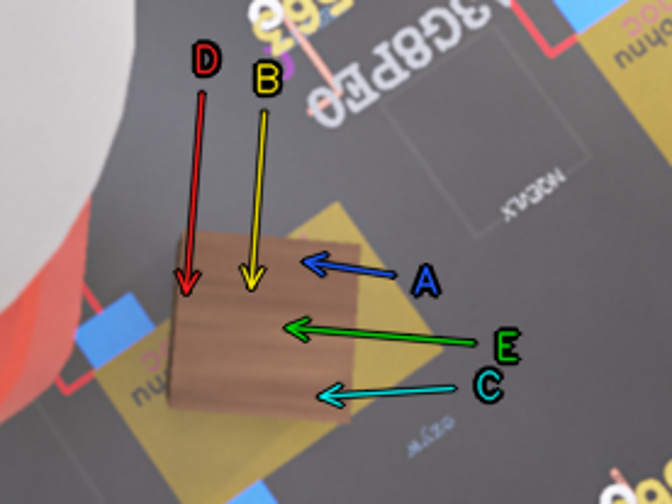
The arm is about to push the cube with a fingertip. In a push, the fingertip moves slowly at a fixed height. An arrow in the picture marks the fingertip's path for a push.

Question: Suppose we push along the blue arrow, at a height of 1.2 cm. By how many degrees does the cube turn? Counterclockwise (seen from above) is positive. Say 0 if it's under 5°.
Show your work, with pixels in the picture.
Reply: The push goes from (393, 275) to (305, 261).
In the picture, it goes mostly left.
The center of mass is at (254, 325). Projected to the push's height, it's at (249, 325).
The push's line passes above the center of mass.
Pushing left, above the center of mass, turns it counterclockwise.
Answer: 15
